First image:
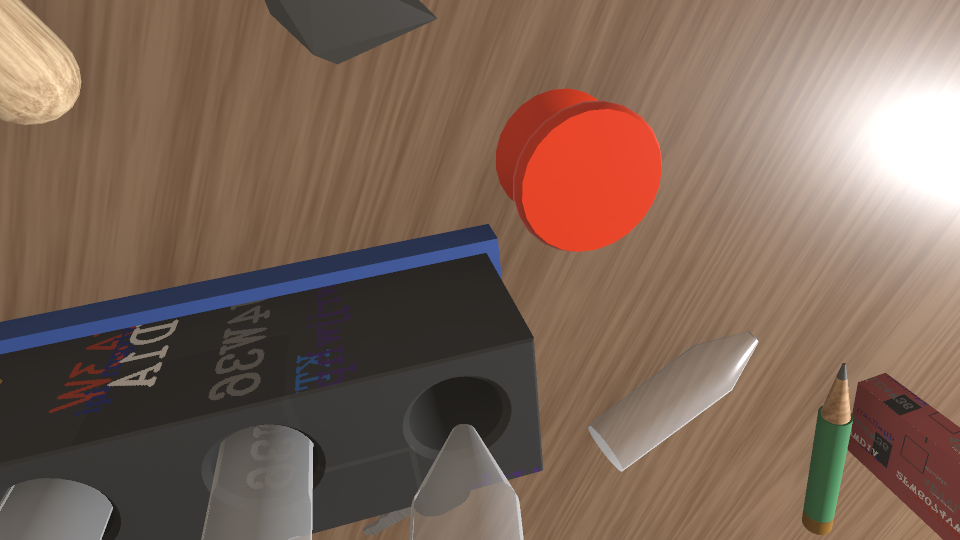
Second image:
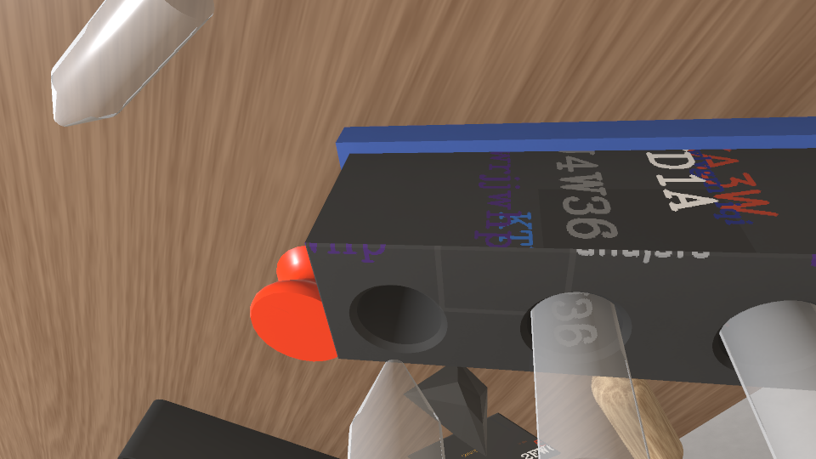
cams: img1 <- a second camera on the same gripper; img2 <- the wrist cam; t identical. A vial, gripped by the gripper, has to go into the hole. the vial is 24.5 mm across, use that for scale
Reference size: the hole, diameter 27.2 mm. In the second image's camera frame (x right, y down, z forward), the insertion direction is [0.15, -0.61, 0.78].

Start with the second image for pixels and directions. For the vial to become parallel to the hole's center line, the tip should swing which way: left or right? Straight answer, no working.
right
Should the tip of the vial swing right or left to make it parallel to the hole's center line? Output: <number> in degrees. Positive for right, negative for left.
+10
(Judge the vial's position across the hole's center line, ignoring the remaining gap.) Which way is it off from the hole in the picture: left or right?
Right
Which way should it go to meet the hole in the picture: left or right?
Left
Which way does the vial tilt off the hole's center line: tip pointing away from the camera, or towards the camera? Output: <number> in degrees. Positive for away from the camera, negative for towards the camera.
+7
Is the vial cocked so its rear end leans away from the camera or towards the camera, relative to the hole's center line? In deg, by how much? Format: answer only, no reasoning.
towards, 7°
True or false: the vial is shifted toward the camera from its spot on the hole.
False
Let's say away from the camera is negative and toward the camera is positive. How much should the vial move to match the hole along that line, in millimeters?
+7 mm
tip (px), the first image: (463, 431)
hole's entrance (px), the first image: (458, 419)
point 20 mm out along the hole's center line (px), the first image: (474, 474)
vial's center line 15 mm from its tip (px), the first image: (464, 481)
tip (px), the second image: (394, 366)
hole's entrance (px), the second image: (397, 321)
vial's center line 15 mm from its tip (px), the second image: (395, 408)
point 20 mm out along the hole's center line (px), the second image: (385, 374)
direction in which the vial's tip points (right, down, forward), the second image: [-0.04, -0.55, 0.83]
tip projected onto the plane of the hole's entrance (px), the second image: (400, 335)
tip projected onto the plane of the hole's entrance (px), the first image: (454, 401)
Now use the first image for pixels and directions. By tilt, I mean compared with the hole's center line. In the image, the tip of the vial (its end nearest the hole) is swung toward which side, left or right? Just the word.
right
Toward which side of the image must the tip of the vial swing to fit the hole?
Left
